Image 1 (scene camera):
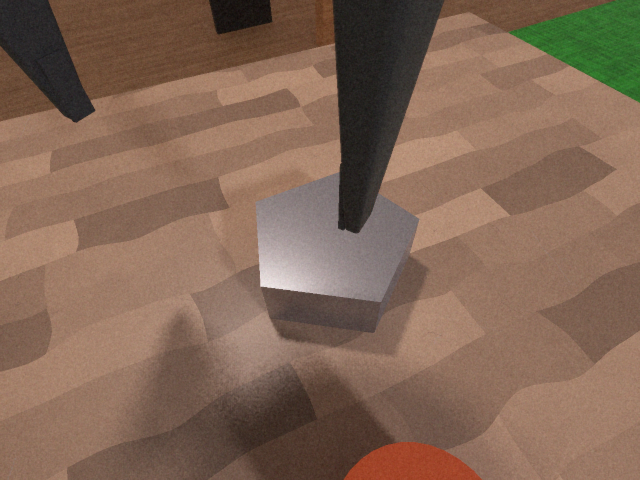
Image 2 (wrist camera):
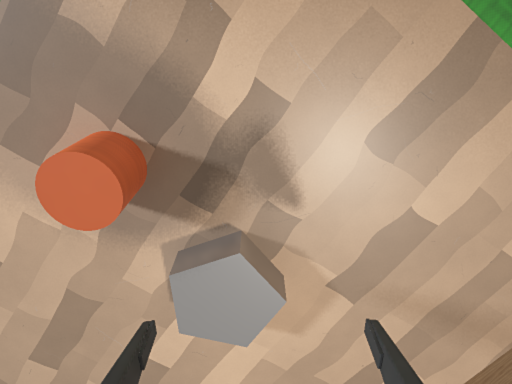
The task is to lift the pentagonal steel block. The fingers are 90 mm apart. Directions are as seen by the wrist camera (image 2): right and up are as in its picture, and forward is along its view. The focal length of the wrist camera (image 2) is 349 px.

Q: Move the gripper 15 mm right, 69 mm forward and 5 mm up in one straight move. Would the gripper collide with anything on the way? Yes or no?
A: Yes
